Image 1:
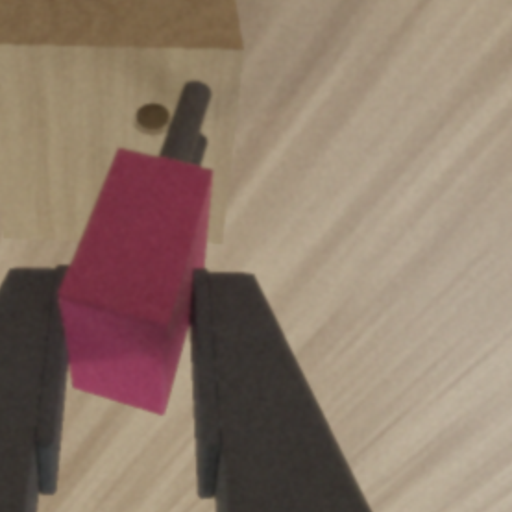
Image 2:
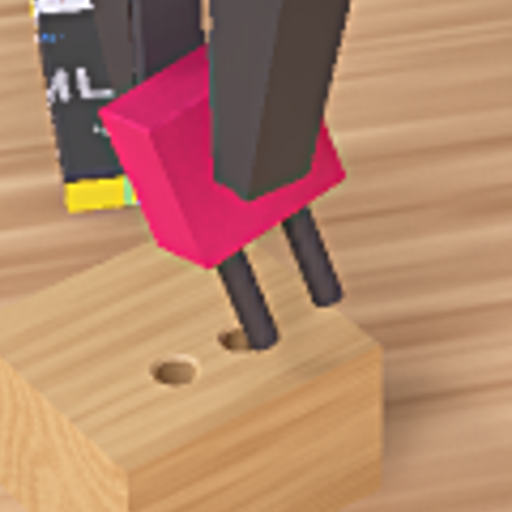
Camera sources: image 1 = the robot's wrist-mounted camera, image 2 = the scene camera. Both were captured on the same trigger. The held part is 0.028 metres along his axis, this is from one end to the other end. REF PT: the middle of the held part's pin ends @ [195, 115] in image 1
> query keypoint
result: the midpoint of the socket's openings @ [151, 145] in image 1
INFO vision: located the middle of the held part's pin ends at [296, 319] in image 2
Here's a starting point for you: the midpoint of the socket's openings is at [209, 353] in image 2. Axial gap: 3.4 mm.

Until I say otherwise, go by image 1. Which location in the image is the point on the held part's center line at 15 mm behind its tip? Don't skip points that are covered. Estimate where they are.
[157, 230]

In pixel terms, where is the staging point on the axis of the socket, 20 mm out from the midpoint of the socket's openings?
[152, 283]

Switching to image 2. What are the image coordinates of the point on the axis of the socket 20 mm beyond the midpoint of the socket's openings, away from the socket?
[199, 189]

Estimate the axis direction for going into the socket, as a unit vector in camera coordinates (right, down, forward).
[-0.04, 0.77, 0.63]

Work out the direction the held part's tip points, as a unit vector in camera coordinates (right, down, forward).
[0.27, 0.80, 0.54]

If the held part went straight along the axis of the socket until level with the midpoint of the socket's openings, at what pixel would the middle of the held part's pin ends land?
[297, 346]

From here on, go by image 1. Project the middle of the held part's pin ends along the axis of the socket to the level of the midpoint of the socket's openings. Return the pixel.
[194, 96]

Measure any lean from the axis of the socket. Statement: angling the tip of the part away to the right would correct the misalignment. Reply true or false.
false

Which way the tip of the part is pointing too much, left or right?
It points too much to the right.

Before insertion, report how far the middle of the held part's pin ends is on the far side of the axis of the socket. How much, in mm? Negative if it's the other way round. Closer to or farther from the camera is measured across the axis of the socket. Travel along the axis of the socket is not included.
-7.0

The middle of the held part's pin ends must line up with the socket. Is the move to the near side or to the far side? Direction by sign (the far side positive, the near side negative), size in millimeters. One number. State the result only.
7.0

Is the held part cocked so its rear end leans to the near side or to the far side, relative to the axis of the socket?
far side

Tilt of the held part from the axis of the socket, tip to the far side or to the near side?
near side

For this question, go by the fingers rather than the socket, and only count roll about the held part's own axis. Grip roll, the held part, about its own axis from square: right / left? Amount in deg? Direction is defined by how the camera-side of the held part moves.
1.5° left

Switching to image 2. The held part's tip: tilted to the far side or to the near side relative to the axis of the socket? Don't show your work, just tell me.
near side

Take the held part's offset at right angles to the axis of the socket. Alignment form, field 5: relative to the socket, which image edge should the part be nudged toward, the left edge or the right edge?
Left edge

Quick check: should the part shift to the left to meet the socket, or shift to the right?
It should shift to the left.
